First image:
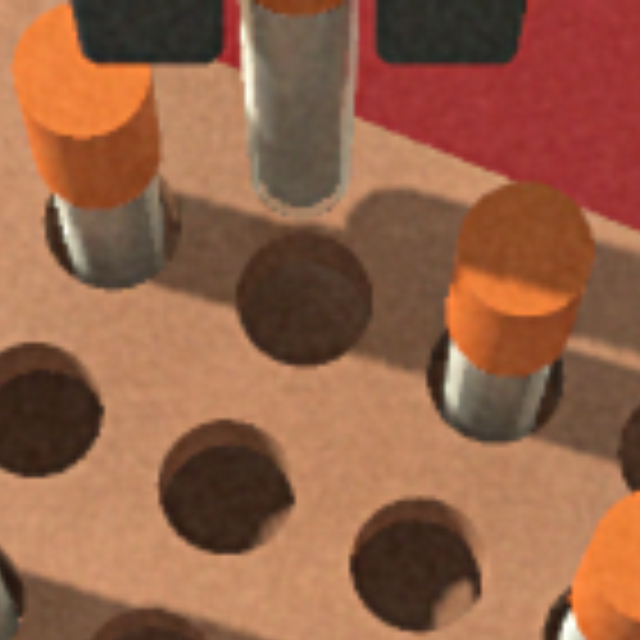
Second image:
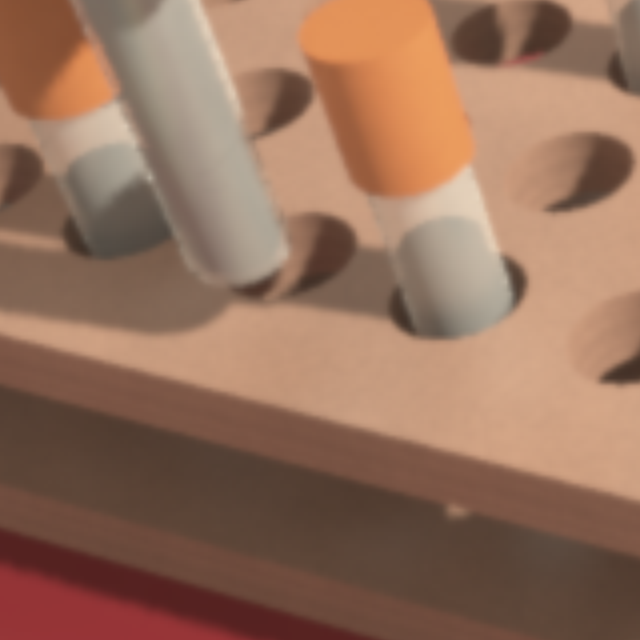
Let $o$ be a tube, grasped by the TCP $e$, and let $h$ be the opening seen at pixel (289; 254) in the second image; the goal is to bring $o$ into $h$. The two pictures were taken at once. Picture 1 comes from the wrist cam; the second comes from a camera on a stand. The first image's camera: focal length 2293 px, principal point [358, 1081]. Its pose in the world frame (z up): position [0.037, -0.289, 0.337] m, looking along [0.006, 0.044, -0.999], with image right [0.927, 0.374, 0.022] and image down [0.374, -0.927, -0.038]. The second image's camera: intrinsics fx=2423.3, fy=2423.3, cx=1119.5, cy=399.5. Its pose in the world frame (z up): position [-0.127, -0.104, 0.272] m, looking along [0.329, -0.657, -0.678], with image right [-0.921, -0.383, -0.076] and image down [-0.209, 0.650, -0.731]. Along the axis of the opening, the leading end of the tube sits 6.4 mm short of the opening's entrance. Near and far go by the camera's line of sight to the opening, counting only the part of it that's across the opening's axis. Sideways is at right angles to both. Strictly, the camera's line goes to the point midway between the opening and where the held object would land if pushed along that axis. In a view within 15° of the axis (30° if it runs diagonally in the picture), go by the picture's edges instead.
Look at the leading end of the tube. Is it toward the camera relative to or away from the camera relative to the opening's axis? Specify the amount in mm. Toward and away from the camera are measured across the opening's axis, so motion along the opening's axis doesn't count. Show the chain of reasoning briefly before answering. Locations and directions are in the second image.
The second image: lower end at [243, 257], opening at [289, 254]
The first image: lower end at [300, 173], opening at [304, 299]
Let g be the gap along the axis, d the offset away from the second image's camera, and s the offset to the right in the second image
s ≈ -3.5 mm
In the second image it looks 1.0 mm out along the axis: 0.82 g + 0.57 d + 0.01 s = 1.0
In the first image it looks 9.8 mm out along the axis: 0.36 g - 0.83 d - 0.43 s = 9.8
Solving: g = 6.3 mm, d = -7.3 mm
Answer: 7.3 mm toward
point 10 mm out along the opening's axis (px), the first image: [304, 252]
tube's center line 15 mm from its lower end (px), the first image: [299, 87]
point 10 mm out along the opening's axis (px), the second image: [252, 161]
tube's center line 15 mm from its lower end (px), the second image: [180, 107]
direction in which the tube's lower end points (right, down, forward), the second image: [0.08, 0.73, 0.68]
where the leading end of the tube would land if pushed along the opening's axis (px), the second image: [267, 316]
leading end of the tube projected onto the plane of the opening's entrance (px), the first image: [300, 206]
